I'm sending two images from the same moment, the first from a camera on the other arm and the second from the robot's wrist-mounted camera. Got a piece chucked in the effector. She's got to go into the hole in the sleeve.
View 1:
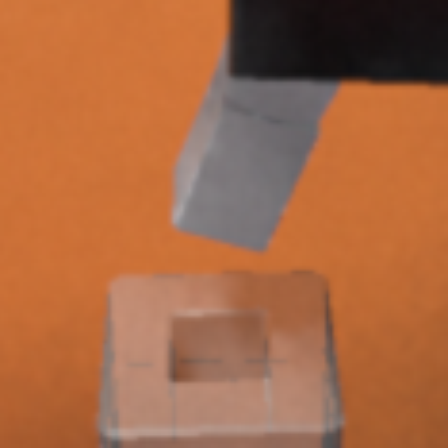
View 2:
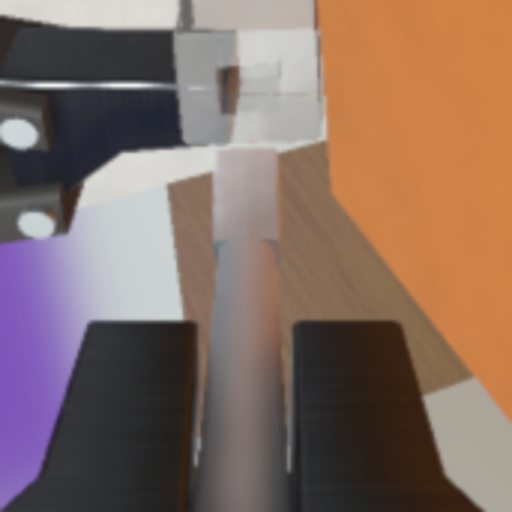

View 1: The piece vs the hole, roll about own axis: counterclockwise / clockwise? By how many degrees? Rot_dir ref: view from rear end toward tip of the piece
0°
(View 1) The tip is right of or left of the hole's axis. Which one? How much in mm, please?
0.1 mm right
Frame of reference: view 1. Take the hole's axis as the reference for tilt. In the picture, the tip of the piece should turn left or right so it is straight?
right
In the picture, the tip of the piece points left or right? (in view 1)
left
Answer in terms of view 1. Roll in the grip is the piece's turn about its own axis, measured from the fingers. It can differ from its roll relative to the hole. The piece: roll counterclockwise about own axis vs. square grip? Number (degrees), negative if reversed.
3
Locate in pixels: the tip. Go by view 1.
[217, 211]
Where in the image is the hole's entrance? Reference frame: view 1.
[219, 344]
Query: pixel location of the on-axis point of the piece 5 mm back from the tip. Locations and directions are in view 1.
[245, 148]
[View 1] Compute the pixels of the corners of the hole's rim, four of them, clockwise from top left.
[171, 313], [265, 310], [269, 376], [170, 379]
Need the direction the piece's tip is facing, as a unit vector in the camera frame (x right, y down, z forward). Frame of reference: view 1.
[-0.34, 0.83, 0.45]
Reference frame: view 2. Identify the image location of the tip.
[248, 162]
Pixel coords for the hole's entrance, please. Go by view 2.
[249, 91]
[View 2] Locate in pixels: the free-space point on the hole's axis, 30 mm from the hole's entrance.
[246, 324]
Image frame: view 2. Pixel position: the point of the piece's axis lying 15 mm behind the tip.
[245, 315]
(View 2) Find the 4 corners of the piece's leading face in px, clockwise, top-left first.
[215, 148], [277, 147], [279, 175], [219, 176]
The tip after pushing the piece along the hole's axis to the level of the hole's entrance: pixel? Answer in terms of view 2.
[249, 91]
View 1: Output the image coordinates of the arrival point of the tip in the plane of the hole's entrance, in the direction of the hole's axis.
[220, 344]
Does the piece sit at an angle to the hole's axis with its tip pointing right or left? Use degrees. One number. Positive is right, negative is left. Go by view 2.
0
